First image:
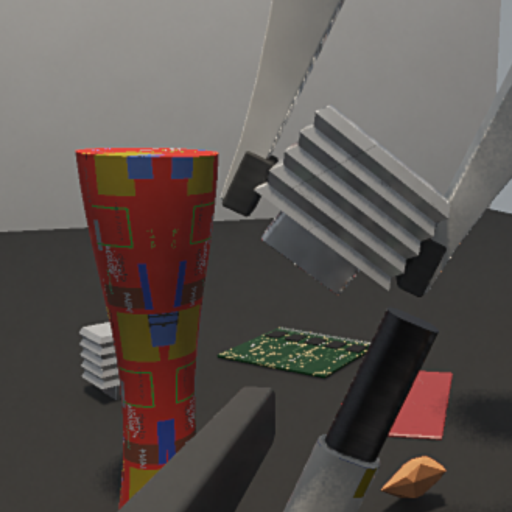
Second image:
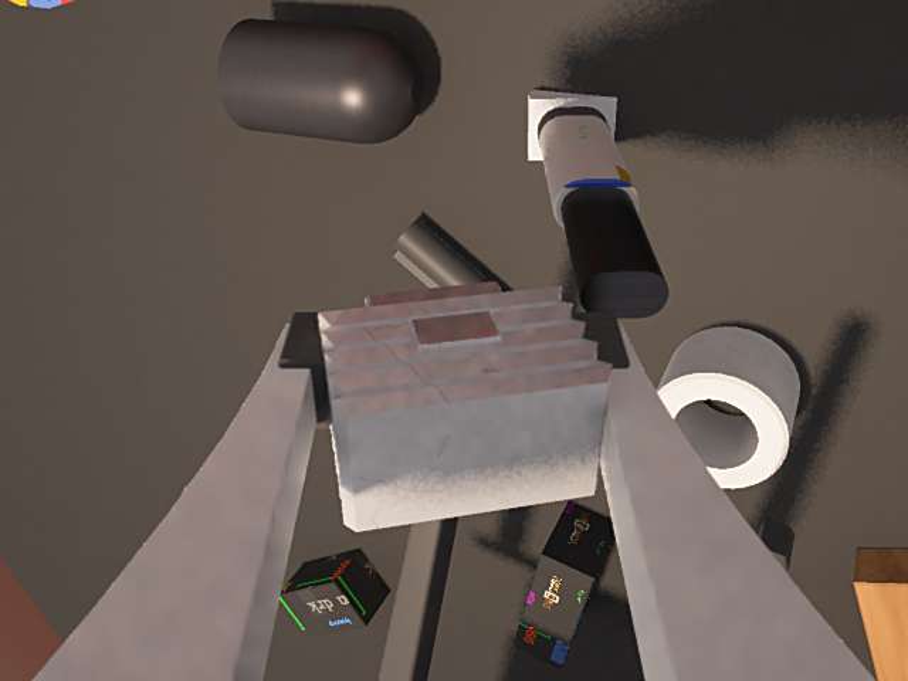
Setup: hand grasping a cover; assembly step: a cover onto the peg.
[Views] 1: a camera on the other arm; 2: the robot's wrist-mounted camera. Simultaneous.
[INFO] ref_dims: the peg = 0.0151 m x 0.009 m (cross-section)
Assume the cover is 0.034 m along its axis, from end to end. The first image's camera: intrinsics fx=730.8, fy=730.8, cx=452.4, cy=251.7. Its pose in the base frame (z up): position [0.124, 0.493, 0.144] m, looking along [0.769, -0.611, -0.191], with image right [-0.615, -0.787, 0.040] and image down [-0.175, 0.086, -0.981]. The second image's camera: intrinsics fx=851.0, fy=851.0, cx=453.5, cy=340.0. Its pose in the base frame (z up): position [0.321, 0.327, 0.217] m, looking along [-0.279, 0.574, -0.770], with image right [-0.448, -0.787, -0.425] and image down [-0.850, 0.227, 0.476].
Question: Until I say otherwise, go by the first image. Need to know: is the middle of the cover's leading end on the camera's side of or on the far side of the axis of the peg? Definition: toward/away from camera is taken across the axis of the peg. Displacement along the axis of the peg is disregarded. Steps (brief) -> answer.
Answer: The first image: leading end at (302, 260), peg at (413, 319)
The second image: leading end at (433, 329), peg at (624, 295)
Let g be the gap along the axis, d the offset away from the first image's camera, and s the offset to the right in the first image
s ≈ -31.6 mm
In the first image it looks 1.2 mm out along the axis: 0.98 g + 0.21 d + 0.02 s = 1.2
In the second image it looks -4.2 mm out along the axis: 0.49 g - 0.77 d + 0.41 s = -4.2
Solving: g = 3.8 mm, d = -9.0 mm
Answer: camera's side

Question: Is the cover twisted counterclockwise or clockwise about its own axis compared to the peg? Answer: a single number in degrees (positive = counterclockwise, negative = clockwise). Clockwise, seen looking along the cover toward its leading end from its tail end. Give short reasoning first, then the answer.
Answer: Across its leading end, its midline runs from (264, 232) to (339, 288)
Matched to the peg, that would run from (264, 232) to (339, 287)
So it's rolled about 1° clockwise
Answer: -1

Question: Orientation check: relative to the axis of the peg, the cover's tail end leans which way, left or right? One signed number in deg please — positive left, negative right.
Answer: -14

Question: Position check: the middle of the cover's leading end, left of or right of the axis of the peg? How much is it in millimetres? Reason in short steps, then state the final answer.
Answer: Leading end at (302, 260), peg at (413, 319)
Gap along the axis ≈ 3.7 mm
Pushed straight on, it lands at (296, 274)
Its miss has a component of 125.1 px left
Scale that way ≈ 3.95 px/mm
Offset = 125.1 / 3.95 = 31.7 mm
Answer: left, 31.7 mm
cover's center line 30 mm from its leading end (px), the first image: (378, 165)
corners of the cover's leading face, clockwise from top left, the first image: (268, 226), (340, 279), (339, 297), (260, 239)
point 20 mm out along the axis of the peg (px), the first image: (446, 251)
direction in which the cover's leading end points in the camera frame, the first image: [-0.63, 0.77, 0.09]
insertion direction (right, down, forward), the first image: [-0.43, 0.89, 0.10]
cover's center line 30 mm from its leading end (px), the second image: (473, 440)
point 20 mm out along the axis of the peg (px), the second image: (643, 358)
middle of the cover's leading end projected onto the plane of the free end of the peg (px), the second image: (434, 318)

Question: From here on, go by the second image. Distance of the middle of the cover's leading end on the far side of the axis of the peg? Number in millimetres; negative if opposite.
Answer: 0.5
